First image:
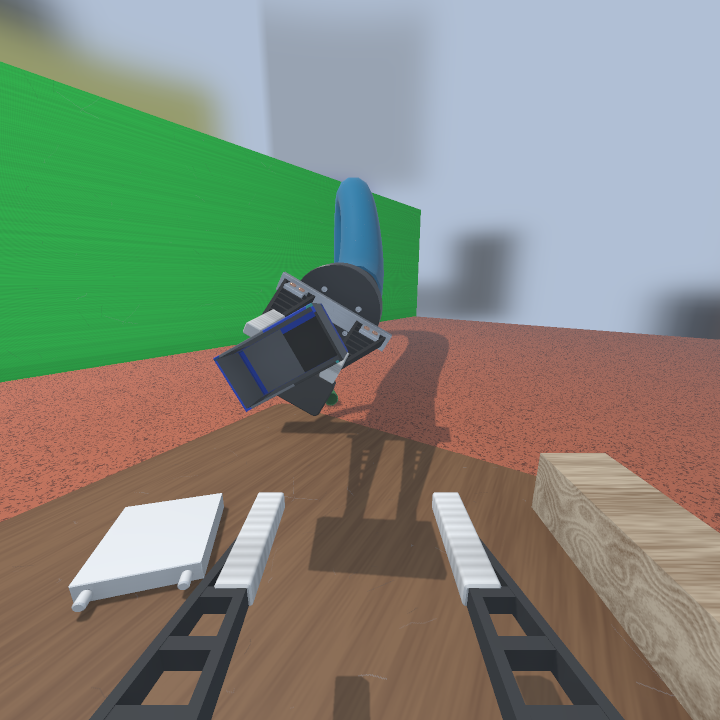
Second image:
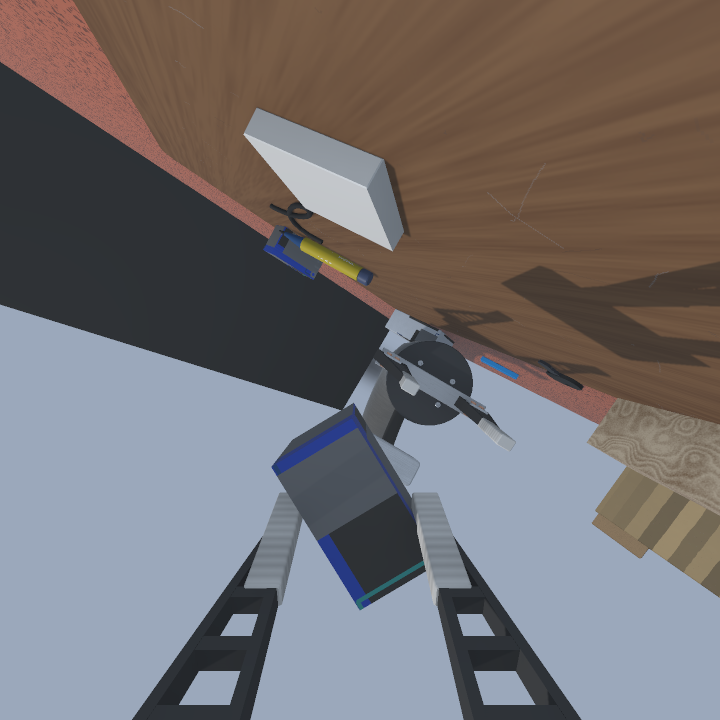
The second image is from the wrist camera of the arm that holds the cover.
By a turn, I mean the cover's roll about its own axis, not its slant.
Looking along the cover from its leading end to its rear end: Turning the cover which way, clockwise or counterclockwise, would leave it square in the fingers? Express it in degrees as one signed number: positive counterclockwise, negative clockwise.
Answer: 31.2

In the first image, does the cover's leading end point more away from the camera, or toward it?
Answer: toward

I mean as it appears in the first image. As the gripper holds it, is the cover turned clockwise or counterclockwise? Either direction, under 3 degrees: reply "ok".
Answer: clockwise

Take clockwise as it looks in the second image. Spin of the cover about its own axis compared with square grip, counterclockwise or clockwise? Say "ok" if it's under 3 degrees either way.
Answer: counterclockwise
